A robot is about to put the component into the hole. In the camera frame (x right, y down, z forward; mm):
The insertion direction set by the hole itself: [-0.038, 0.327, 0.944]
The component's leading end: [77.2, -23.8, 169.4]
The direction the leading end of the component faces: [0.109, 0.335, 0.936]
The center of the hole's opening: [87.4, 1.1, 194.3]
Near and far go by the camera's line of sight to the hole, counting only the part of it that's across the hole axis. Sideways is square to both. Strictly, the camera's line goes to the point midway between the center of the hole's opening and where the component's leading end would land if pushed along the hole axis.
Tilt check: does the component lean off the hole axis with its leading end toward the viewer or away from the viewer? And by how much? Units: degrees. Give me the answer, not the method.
away, 6.3°
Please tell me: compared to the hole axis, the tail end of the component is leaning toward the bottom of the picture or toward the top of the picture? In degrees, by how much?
up, 5.7°
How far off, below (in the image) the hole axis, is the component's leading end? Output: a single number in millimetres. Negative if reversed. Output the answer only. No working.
-19.2
